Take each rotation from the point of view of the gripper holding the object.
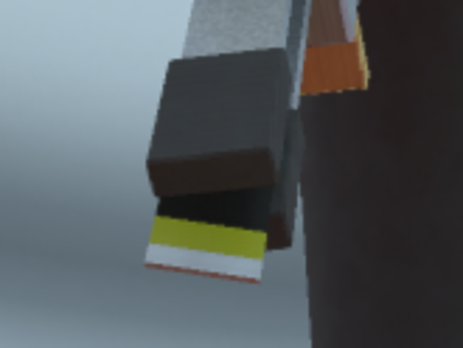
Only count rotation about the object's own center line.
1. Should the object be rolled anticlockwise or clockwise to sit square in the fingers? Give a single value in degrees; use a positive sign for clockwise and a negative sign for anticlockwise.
+18
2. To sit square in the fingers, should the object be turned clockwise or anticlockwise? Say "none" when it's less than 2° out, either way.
Clockwise
